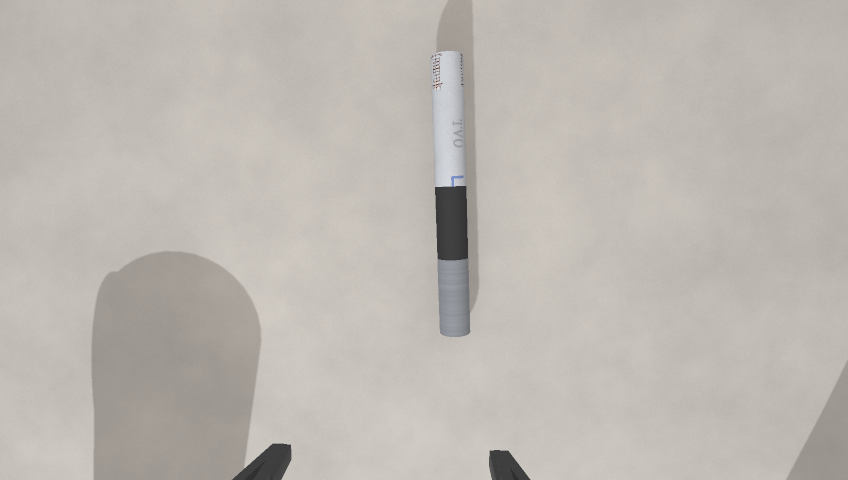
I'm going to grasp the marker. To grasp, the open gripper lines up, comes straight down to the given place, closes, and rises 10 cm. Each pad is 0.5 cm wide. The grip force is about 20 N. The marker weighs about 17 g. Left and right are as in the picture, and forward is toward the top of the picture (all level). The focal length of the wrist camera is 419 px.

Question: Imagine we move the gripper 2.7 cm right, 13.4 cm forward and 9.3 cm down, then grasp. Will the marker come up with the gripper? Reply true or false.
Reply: true

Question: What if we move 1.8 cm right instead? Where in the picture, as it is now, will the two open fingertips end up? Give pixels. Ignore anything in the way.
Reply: (347, 452) and (545, 458)

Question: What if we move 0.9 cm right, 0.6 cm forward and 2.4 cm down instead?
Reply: (334, 396) and (503, 401)

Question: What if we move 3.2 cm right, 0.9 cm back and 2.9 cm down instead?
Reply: (395, 428) and (558, 433)

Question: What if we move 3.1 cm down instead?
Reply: (315, 402) and (476, 407)

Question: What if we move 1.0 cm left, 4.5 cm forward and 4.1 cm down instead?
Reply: (293, 285) and (451, 289)

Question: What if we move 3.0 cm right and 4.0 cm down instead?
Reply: (394, 392) and (548, 396)
